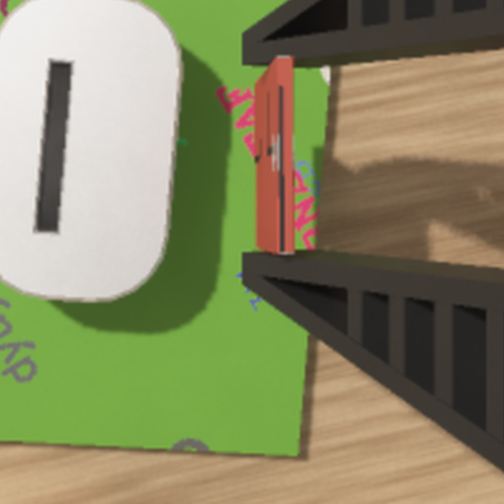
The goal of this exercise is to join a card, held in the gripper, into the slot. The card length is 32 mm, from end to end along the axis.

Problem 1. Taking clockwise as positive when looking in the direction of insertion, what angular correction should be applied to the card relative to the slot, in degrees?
5°
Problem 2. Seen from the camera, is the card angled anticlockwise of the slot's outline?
Yes
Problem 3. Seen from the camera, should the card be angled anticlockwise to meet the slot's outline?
No
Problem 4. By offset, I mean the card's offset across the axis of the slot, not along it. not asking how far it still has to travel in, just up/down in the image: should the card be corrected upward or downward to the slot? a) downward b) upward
b
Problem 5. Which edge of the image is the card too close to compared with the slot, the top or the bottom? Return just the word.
bottom
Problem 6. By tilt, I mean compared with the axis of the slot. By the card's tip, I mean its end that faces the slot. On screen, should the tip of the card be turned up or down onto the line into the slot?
up
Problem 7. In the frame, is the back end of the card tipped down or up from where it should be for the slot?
up
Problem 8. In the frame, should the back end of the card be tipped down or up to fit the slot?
down
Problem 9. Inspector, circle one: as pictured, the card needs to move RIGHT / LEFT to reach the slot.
Left
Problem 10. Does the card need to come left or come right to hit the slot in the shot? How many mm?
Left, 30.1 mm
